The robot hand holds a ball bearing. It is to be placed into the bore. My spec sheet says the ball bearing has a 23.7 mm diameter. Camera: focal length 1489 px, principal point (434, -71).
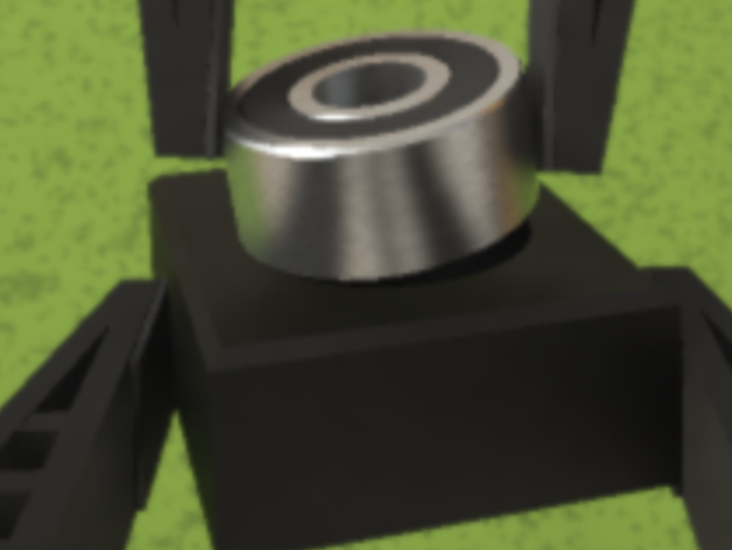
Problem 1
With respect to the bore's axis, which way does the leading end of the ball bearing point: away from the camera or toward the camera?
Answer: away
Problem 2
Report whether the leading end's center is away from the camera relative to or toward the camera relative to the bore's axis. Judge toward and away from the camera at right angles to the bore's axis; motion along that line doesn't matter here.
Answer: toward
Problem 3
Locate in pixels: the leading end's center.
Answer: (388, 201)
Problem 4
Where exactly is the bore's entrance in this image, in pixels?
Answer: (389, 230)
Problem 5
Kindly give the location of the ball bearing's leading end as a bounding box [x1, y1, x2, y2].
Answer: [238, 137, 538, 278]
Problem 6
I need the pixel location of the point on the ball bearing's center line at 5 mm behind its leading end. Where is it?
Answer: (379, 143)
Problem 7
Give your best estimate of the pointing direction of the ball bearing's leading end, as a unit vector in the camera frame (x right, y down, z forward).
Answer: [0.14, 0.95, 0.27]
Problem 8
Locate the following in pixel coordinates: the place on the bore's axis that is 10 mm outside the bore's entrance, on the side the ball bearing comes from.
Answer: (386, 117)
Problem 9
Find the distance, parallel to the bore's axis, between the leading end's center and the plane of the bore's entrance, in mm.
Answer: 6 mm
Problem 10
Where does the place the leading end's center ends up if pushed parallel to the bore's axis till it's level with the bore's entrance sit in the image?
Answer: (390, 274)
